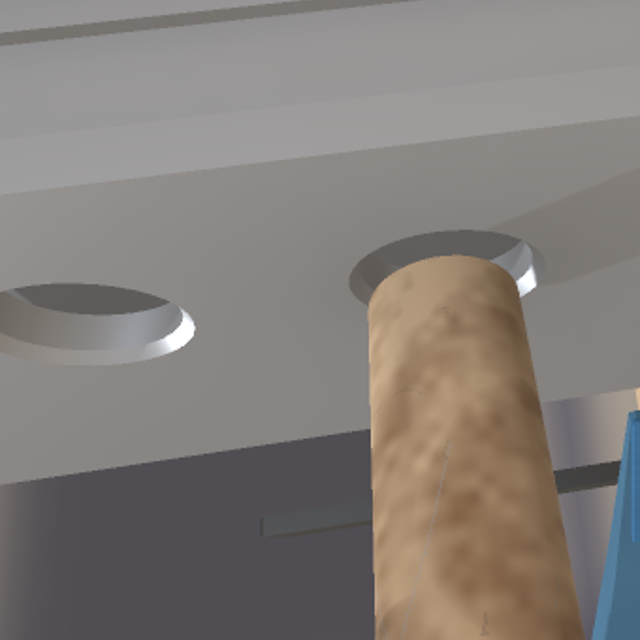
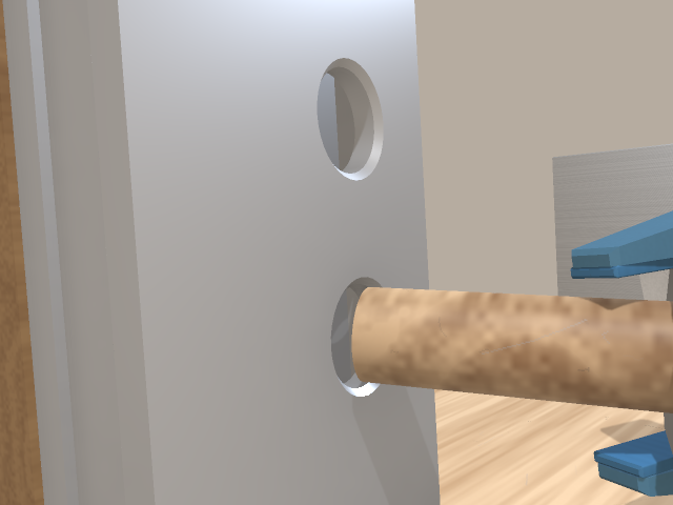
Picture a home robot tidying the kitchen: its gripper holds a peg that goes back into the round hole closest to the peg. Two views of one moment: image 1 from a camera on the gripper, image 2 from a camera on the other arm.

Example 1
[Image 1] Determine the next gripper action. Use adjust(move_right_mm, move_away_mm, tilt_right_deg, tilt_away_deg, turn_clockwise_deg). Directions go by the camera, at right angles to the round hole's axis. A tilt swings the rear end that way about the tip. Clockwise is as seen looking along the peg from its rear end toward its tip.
adjust(0.8, -2.9, -2, 14, 0)
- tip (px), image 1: (445, 305)
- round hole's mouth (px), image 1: (449, 277)
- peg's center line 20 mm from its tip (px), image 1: (460, 448)
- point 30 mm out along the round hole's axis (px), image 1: (465, 529)
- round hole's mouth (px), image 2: (365, 336)
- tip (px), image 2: (367, 334)
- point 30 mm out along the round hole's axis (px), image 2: (502, 344)
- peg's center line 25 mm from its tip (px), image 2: (491, 343)
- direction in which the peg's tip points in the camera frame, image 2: [-0.93, -0.03, 0.36]
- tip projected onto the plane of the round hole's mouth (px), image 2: (357, 333)
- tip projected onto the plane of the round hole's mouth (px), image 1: (444, 288)

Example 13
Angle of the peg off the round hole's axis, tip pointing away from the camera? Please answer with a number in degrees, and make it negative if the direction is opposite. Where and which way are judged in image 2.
-14

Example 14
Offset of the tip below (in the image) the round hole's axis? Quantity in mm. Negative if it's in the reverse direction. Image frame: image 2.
-0.5
